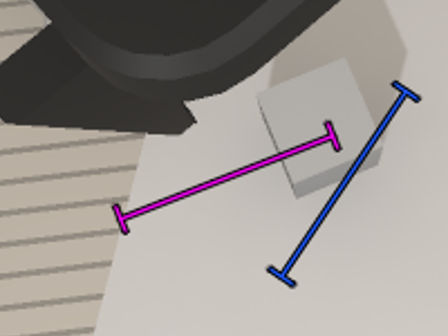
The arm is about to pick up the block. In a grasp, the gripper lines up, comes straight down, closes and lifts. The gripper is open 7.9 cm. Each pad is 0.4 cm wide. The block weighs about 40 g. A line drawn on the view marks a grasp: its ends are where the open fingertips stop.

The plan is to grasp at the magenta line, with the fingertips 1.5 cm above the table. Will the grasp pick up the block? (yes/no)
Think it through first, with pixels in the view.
Open fingertips: (120, 219) and (332, 136)
Way in: a finger hits the block at (337, 126).
Answer: no
